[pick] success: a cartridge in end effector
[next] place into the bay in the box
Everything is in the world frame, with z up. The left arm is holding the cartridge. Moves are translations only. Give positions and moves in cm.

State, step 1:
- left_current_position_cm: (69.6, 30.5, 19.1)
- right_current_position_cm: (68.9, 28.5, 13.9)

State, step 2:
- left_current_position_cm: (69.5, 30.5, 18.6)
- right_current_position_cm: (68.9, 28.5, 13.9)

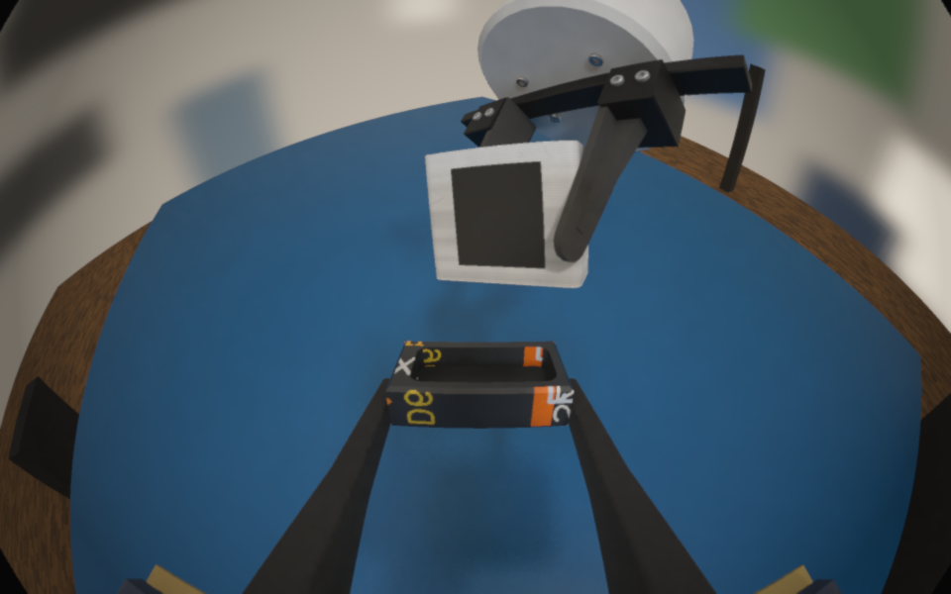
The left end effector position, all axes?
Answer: (69.5, 30.5, 18.6)
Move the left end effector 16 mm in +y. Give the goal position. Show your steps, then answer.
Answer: Now at (69.5, 30.5, 18.6)
Move by (0.0, 1.6, 0.0)
x: 69.5 + 0.0 = 69.5
y: 30.5 + 1.6 = 32.1
z: 18.6 + 0.0 = 18.6
Answer: (69.5, 32.1, 18.6)
